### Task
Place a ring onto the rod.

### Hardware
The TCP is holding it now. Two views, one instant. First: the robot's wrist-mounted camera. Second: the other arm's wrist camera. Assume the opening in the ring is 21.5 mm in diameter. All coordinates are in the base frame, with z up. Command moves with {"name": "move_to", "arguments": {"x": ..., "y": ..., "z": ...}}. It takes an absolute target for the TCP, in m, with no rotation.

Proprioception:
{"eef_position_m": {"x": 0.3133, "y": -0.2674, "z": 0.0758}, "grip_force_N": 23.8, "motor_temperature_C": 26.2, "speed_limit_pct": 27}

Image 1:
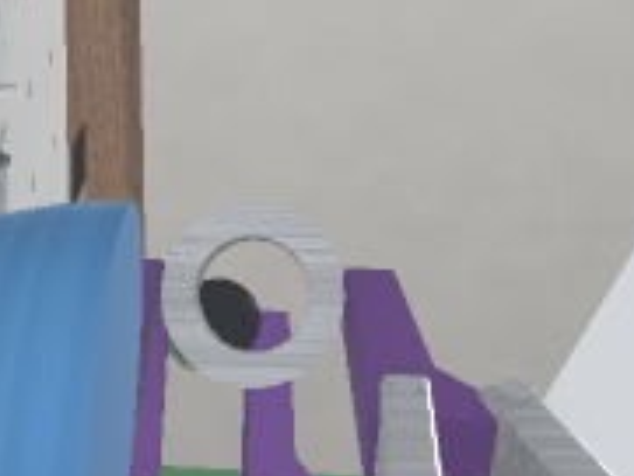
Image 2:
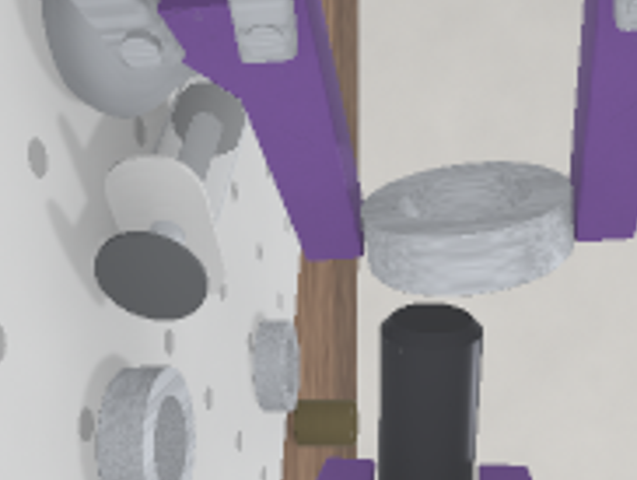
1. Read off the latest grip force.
23.8 N

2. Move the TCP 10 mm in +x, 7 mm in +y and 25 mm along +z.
{"name": "move_to", "arguments": {"x": 0.3233, "y": -0.2604, "z": 0.1008}}
